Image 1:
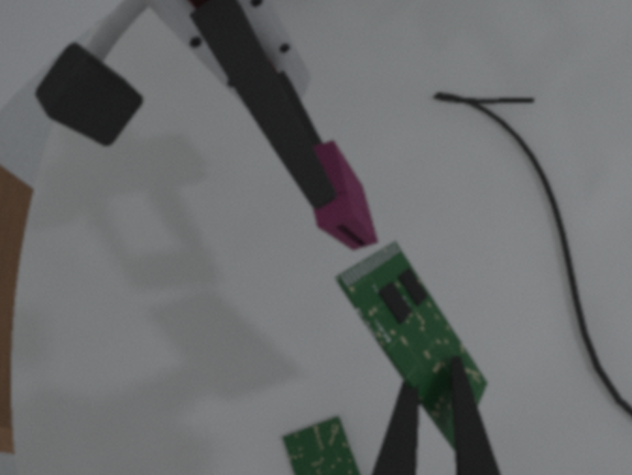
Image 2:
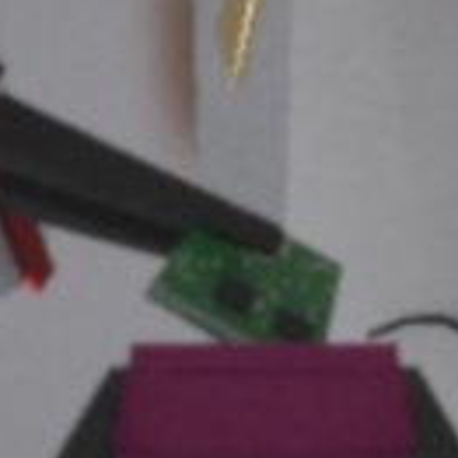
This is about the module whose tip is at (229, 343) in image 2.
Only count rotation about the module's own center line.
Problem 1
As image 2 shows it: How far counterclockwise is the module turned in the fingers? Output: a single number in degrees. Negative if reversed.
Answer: -23
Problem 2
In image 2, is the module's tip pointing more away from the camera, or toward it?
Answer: toward
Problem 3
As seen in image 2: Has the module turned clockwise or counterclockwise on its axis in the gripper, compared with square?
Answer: clockwise
